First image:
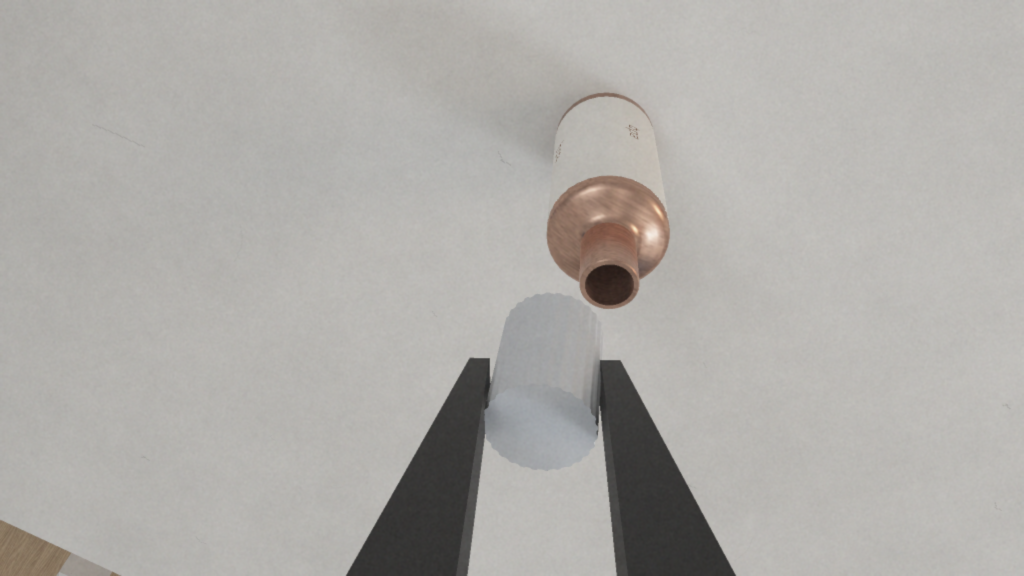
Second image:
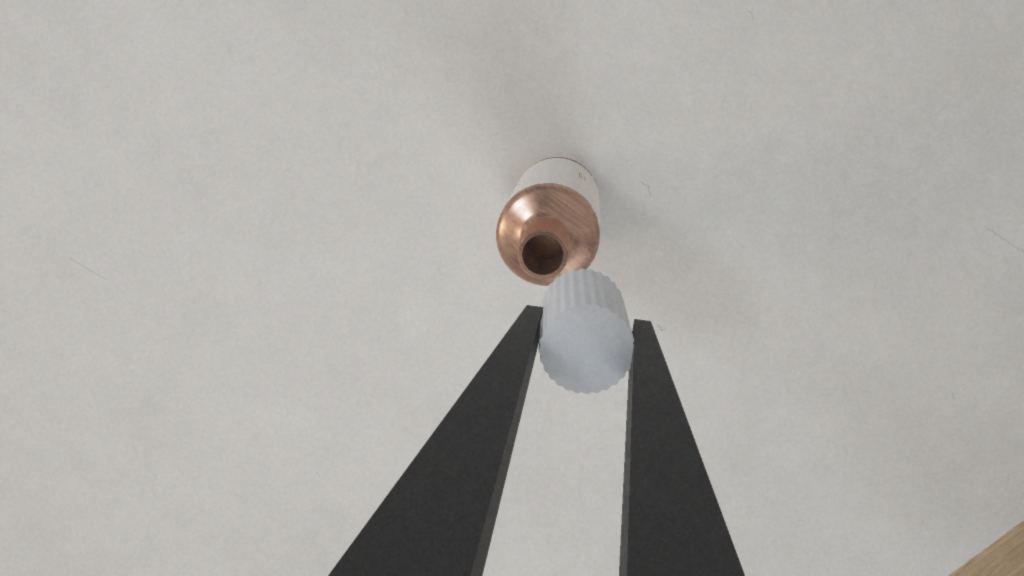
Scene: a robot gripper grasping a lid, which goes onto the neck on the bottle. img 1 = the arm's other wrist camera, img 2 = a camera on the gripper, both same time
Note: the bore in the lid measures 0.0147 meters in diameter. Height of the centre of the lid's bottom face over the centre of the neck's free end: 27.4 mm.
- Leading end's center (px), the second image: (582, 308)
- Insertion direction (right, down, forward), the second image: [0.10, -0.28, 0.95]
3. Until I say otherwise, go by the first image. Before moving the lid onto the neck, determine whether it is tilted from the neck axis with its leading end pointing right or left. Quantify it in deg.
Right, 2.6 degrees
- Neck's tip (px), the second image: (542, 255)
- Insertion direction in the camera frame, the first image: [0.08, -0.54, 0.84]
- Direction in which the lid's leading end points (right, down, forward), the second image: [0.05, -0.29, 0.96]
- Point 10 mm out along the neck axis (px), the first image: (610, 309)
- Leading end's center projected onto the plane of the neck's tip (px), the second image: (584, 278)
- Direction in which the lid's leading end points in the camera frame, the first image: [0.13, -0.54, 0.83]
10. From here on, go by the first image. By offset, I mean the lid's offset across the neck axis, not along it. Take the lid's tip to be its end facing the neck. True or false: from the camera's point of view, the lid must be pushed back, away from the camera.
True
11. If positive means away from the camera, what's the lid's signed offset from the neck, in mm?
-6 mm
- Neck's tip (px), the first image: (609, 285)
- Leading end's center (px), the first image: (553, 334)
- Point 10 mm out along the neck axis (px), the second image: (540, 264)
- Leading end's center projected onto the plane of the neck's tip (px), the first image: (558, 264)
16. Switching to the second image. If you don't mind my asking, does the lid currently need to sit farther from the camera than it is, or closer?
closer
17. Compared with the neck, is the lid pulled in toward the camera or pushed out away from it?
Pushed out
